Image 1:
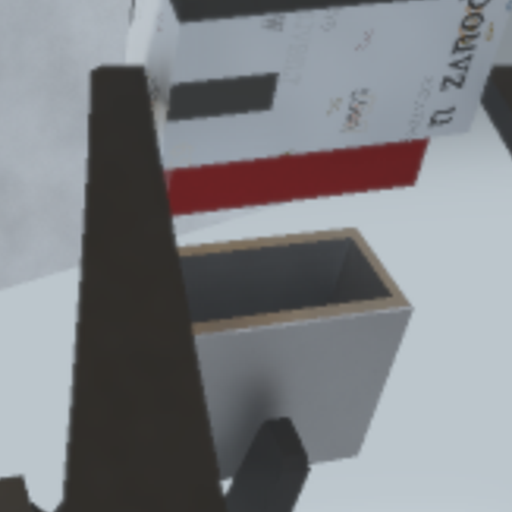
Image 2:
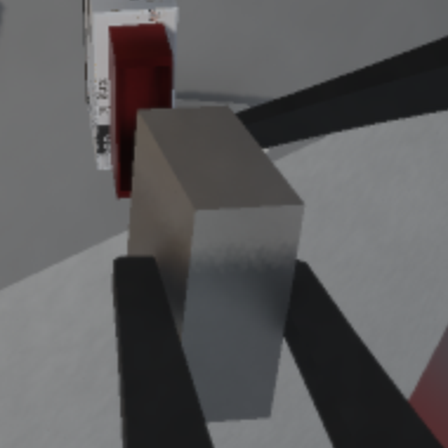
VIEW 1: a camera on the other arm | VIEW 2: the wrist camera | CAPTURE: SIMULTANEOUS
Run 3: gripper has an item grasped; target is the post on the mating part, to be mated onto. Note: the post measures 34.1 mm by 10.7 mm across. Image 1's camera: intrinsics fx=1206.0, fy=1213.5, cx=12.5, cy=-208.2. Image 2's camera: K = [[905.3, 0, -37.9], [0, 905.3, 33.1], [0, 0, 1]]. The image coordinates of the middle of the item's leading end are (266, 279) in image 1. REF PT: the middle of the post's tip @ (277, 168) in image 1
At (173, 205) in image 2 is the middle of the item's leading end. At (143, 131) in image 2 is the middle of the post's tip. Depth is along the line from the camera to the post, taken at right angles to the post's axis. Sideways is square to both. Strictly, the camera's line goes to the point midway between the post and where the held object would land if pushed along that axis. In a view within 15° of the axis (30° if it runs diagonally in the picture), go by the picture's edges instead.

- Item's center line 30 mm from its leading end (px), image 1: (219, 429)
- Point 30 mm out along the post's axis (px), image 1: (245, 307)
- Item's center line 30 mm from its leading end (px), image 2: (234, 320)
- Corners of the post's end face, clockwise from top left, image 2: (114, 60), (173, 56), (170, 196), (116, 198)
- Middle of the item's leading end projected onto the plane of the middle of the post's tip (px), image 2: (155, 133)
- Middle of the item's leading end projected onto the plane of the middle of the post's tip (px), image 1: (289, 181)

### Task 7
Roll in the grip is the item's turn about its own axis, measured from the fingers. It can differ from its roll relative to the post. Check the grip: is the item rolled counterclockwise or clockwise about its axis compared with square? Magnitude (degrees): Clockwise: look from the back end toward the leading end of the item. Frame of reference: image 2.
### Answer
0°

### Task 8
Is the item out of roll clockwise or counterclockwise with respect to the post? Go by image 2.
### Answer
Clockwise

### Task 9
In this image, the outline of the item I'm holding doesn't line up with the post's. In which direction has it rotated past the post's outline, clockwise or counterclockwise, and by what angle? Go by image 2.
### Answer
Clockwise, 6°.

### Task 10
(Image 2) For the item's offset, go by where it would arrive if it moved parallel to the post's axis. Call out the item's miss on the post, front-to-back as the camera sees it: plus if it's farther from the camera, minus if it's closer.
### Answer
+1.2 mm

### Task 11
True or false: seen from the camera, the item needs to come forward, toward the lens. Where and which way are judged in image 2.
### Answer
True

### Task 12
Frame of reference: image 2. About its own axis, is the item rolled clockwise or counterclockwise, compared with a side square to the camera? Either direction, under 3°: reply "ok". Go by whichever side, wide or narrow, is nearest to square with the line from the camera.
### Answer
Clockwise

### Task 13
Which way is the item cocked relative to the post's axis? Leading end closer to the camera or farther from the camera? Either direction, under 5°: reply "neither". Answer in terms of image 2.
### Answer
Farther

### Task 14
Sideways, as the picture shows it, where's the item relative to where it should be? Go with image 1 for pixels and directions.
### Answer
Too far right

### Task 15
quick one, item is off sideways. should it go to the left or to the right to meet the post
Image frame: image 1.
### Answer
to the left
